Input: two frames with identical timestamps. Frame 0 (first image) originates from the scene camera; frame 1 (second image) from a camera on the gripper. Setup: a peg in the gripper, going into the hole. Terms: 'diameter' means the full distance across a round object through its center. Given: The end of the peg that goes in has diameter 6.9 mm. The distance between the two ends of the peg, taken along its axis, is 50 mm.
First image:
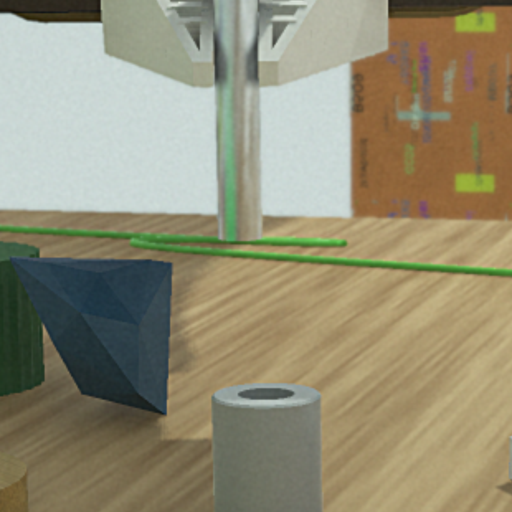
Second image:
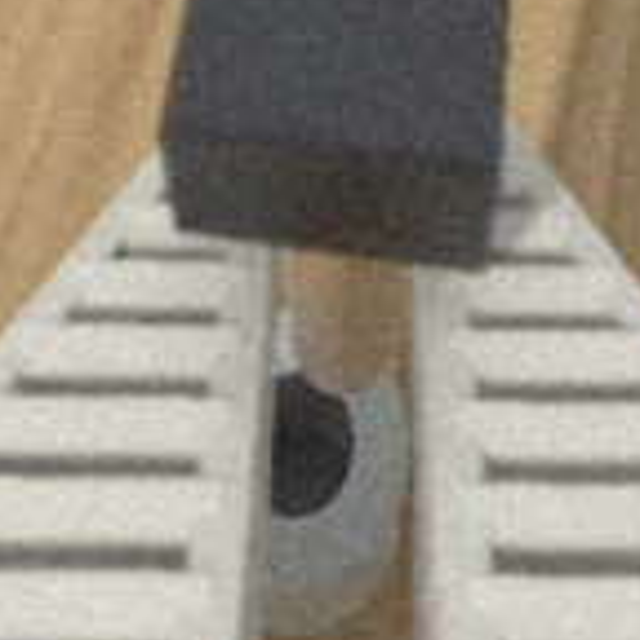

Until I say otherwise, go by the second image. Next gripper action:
Move the peg 4 mm left and 1 mm toward the bottom of the picture. Then push it straight in.
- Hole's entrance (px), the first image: (266, 393)
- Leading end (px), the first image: (240, 237)
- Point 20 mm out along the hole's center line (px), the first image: (264, 268)
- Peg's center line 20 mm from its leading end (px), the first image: (237, 108)
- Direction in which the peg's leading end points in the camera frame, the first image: [0.01, 0.97, 0.23]
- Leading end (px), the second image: (344, 332)
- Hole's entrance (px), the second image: (295, 442)
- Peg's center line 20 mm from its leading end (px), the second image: (346, 222)
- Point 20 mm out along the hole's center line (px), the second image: (290, 371)
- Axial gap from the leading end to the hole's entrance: 25 mm
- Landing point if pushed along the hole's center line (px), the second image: (342, 425)
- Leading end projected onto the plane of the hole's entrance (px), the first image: (243, 395)

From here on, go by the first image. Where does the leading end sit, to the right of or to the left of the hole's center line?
Left

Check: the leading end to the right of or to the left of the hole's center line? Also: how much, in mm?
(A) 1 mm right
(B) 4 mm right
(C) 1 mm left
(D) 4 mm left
D

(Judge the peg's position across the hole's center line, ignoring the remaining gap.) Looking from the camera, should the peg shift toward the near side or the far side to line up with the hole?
Far side
